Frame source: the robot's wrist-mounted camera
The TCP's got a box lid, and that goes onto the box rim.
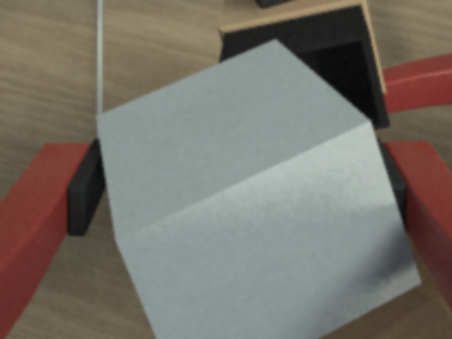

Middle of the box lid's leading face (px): (210, 137)
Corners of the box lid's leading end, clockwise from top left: (95, 115), (275, 38), (315, 157), (145, 237)
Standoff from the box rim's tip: 7.6 mm
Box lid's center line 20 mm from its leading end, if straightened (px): (195, 224)
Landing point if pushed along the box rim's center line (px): (215, 112)
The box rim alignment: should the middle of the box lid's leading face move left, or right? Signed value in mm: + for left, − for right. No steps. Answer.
-14.4
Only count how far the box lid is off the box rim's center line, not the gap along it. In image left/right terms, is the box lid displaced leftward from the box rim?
Yes
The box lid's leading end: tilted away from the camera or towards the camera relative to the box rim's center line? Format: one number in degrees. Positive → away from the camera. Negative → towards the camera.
8
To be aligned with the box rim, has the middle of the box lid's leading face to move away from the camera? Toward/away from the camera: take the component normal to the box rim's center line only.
No
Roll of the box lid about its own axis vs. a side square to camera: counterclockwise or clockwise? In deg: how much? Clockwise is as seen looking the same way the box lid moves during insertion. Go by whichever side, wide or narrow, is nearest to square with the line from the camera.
7 degrees clockwise
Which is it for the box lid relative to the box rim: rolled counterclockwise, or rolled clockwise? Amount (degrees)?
4 degrees counterclockwise
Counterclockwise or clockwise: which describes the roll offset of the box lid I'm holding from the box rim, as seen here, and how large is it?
Counterclockwise, 4°.
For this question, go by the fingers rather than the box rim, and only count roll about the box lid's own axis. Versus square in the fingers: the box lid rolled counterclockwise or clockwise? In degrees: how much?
19 degrees counterclockwise
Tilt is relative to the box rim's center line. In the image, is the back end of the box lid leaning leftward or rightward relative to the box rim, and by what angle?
Rightward, 18°
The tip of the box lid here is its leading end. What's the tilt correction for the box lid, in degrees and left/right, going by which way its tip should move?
18° right
